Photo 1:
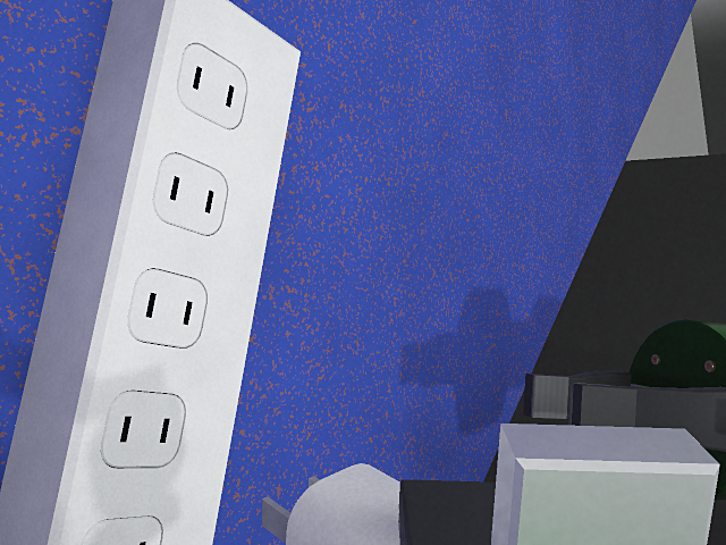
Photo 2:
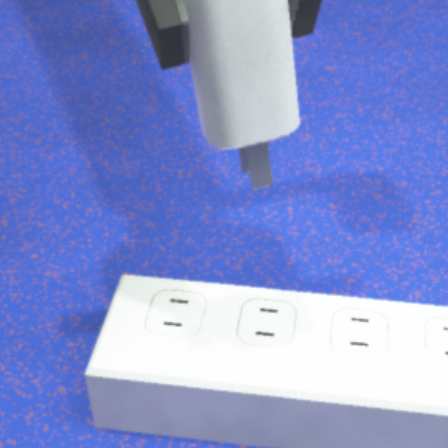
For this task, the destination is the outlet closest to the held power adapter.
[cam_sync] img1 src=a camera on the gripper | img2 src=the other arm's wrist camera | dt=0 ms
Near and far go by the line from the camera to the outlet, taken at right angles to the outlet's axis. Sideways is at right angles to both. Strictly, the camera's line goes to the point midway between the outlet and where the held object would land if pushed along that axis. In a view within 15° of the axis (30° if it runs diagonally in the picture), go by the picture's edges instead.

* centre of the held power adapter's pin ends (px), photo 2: (257, 179)
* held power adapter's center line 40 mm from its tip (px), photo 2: (237, 36)
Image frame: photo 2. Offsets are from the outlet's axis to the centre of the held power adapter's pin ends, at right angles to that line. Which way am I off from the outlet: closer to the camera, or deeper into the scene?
Deeper into the scene.
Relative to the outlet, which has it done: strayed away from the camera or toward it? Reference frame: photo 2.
away
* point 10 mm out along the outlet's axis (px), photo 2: (268, 300)
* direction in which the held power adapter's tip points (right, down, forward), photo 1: [-0.69, -0.18, 0.70]
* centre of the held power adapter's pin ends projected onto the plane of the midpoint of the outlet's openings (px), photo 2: (251, 317)
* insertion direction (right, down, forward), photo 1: [-0.80, -0.02, 0.60]
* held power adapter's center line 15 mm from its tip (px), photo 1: (332, 530)
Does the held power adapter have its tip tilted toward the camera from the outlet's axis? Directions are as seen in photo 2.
yes
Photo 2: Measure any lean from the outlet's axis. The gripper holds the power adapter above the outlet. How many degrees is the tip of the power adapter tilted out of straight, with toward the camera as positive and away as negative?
+7°
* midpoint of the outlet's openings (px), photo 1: (145, 429)
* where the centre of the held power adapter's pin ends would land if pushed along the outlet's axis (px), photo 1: (137, 451)
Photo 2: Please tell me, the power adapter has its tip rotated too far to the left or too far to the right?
Too far to the right.
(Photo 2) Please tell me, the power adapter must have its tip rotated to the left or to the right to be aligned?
To the left.
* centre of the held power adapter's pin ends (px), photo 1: (287, 499)
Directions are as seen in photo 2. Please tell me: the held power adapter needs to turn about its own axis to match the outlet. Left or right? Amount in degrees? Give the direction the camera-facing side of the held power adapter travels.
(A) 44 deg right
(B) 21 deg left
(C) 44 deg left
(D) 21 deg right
B
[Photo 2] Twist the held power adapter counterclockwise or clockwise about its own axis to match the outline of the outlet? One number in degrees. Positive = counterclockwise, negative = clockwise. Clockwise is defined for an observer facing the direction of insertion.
-21
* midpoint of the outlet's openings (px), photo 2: (266, 322)
